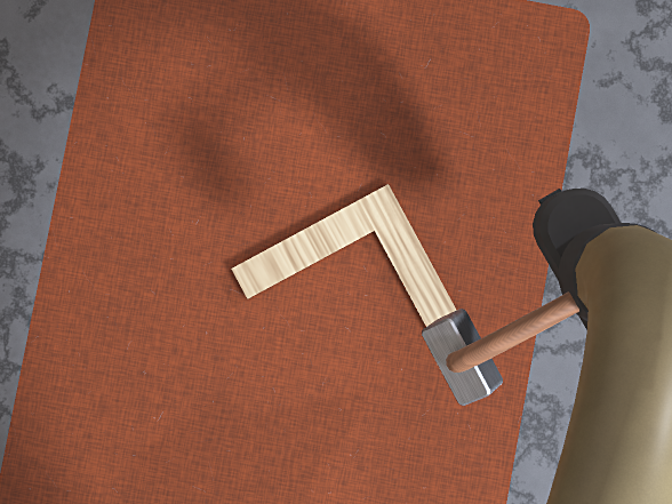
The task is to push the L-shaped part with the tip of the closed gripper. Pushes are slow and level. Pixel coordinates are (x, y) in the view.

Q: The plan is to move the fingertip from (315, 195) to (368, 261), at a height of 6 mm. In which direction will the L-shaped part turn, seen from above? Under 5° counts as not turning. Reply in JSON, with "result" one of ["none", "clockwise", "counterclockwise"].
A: {"result": "none"}
